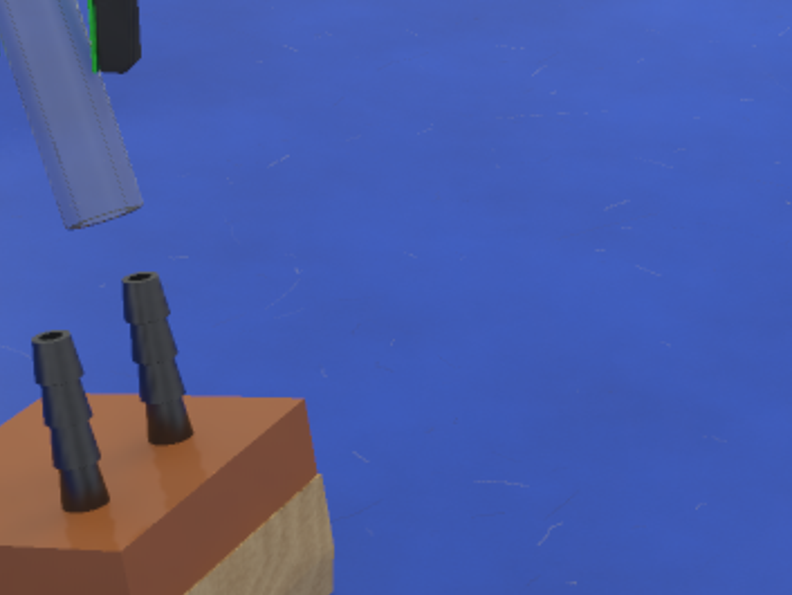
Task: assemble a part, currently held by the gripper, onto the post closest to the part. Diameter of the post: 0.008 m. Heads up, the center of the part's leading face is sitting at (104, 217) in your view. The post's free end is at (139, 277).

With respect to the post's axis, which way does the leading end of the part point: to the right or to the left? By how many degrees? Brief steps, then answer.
Leading end at (104, 217)
30 mm back along its center line: (47, 45)
If it were straight, that would be at (70, 43)
The difference has a component of 23.4 px to the left
At about 6.1 px/mm, that's 23.4 / 6.1 = 3.8 mm
Its tail end leans asin(3.8 / 30) = 7° that way, so its leading end points to the right
=> 7° right
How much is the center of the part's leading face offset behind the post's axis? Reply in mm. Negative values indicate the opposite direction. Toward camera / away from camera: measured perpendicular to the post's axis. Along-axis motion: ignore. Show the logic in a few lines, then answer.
Leading end at (104, 217), post at (139, 277)
Gap along the axis ≈ 9.4 mm
Pushed straight on, it lands at (115, 270)
Its miss has a component of 11.2 px away from the viewer
Scale that way ≈ 1.65 px/mm
Offset = 11.2 / 1.65 = 6.8 mm
=> 6.8
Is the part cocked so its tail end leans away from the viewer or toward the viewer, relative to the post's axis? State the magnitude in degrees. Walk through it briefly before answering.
If it were straight, the part would be seen about 75° from end-on
It's seen about 84° from end-on
Its tail end leans 84 - 75 = 9° away from the viewer, so its leading end points toward the viewer
=> 9° away
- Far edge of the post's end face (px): (138, 272)
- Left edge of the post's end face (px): (121, 280)
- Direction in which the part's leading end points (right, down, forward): [0.28, 0.92, 0.26]
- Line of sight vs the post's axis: 74°
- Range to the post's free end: 44.7 cm
